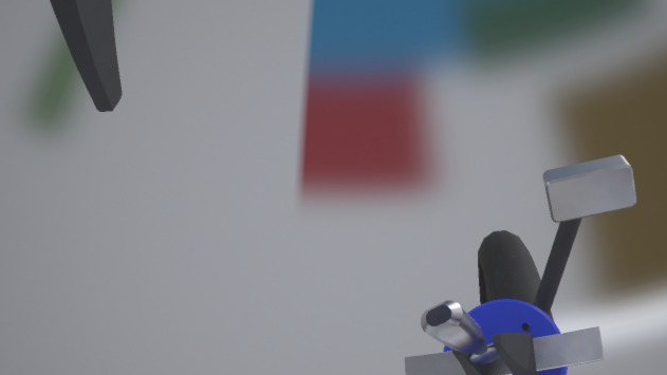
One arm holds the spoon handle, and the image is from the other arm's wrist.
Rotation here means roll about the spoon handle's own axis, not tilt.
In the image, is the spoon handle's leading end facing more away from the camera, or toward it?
toward
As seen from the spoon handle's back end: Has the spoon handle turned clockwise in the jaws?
yes
